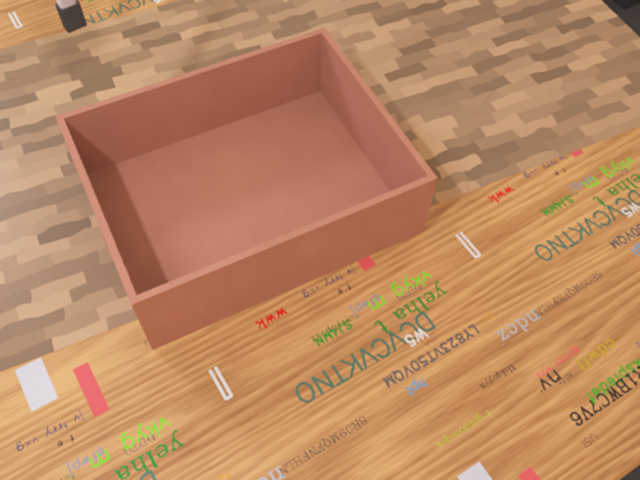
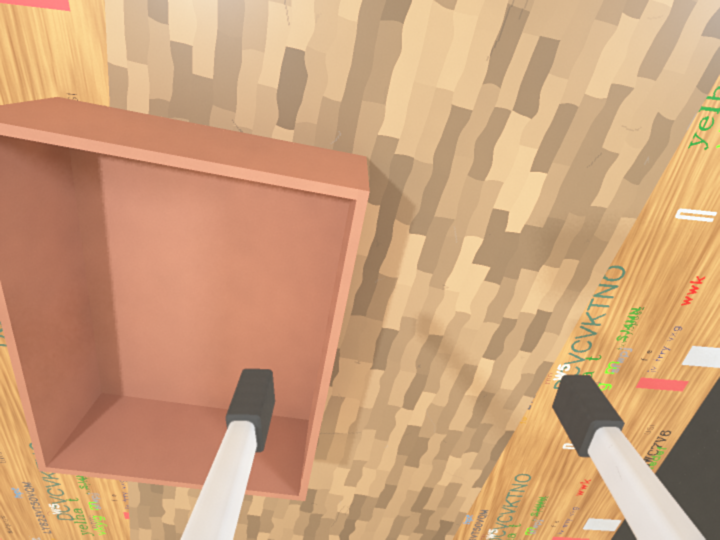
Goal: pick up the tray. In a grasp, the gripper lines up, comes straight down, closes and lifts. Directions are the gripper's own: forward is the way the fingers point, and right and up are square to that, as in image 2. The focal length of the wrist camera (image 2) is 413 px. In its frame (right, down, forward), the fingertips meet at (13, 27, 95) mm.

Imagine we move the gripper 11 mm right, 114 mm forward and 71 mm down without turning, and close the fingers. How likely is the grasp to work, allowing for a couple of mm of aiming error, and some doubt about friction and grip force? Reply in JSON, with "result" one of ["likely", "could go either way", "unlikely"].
{"result": "unlikely"}
